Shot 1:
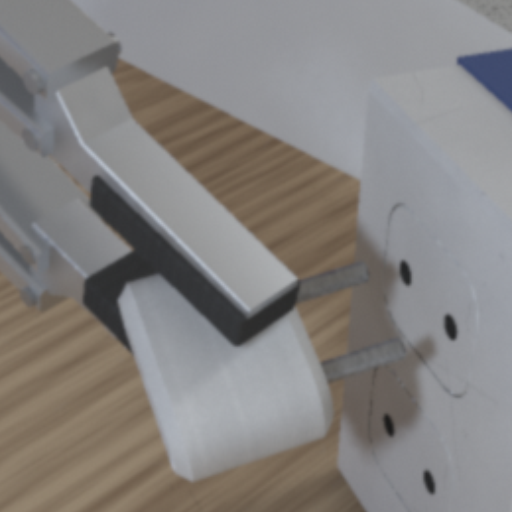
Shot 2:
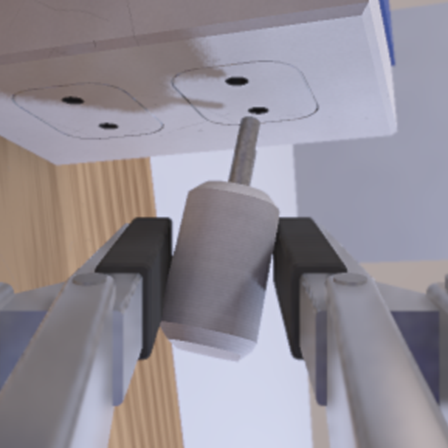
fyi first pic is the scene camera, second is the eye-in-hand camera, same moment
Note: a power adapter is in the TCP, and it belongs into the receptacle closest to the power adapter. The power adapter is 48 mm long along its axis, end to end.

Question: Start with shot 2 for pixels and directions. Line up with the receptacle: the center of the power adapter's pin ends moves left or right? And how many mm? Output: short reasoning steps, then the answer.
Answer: Tip at (249,134), receptacle at (248,96)
Gap along the axis ≈ 9.6 mm
Pushed straight in, it lands at (249,96)
Its miss has a component of 1.2 px right
Scale that way ≈ 4.22 px/mm
Offset = 1.2 / 4.22 = 0.3 mm
So: left, 0.3 mm
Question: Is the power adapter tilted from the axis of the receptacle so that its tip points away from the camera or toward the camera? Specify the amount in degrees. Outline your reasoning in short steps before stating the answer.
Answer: If it were straight, the power adapter would be seen about 71° from end-on
It's seen about 69° from end-on
Its tail end leans 71 - 69 = 2° toward the camera, so its tip points away from the camera
So: away, 2 degrees
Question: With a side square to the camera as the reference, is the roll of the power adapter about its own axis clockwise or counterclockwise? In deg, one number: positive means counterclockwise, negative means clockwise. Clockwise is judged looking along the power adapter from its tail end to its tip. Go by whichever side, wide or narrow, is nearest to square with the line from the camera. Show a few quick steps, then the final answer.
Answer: Across its tip, its midline runs from (240,133) to (258,136)
Square to the camera, that would run from (240,132) to (258,136)
So it's rolled about 2° counterclockwise
So: 2
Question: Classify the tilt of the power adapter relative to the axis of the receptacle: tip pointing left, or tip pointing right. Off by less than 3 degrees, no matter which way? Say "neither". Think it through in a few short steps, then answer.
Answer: Tip at (249,134)
30 mm back along its center line: (223,263)
If it were straight, that would be at (250,267)
The difference has a component of 27.0 px left
At about 4.67 px/mm, that's 27.0 / 4.67 = 5.8 mm
Its tail end leans asin(5.8 / 30) = 11° that way, so its tip points right
So: right
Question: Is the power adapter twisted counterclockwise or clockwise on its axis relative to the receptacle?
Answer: clockwise
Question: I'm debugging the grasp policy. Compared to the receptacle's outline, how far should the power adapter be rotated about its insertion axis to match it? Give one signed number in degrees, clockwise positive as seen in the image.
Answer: -17°
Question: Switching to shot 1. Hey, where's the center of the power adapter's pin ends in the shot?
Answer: (384,308)
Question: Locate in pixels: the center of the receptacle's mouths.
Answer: (427,299)
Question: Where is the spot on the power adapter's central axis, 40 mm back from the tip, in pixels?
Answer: (186,371)
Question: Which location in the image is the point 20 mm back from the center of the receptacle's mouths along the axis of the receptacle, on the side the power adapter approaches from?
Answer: (335,321)
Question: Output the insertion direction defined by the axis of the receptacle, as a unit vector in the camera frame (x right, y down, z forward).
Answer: [0.90, -0.19, 0.40]
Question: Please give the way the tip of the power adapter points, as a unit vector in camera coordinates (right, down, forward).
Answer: [0.93, -0.29, 0.23]
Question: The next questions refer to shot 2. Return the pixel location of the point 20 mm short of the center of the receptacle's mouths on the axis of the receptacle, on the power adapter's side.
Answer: (248,178)
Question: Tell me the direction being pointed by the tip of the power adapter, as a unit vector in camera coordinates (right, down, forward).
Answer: [0.20, -0.90, 0.40]
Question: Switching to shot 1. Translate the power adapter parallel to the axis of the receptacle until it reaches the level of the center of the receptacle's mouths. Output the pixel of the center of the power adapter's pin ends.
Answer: (427,298)
